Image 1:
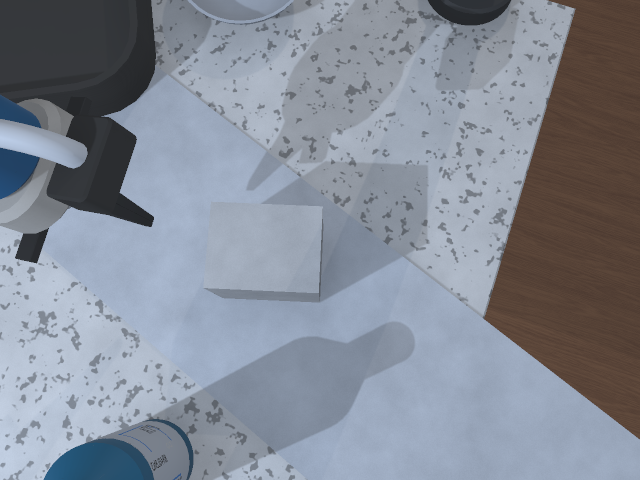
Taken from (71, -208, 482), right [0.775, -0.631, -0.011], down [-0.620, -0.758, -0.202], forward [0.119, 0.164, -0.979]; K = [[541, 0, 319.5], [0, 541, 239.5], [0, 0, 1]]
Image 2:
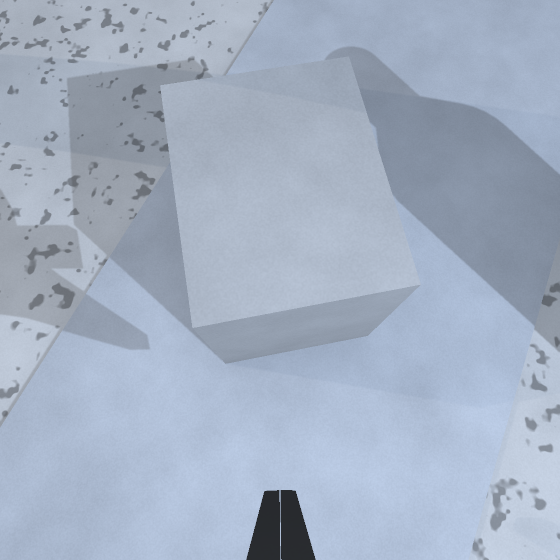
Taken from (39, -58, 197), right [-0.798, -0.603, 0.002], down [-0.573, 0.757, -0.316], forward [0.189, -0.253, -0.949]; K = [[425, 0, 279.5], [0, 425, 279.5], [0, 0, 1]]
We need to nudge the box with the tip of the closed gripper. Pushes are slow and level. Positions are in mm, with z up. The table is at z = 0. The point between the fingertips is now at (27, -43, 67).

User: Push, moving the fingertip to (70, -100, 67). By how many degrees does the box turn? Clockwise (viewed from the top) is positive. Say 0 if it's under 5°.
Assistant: 0

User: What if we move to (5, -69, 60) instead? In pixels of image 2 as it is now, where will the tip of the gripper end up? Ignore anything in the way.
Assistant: (392, 463)

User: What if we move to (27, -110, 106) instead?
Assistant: (457, 265)

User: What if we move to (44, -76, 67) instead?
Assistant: (300, 362)
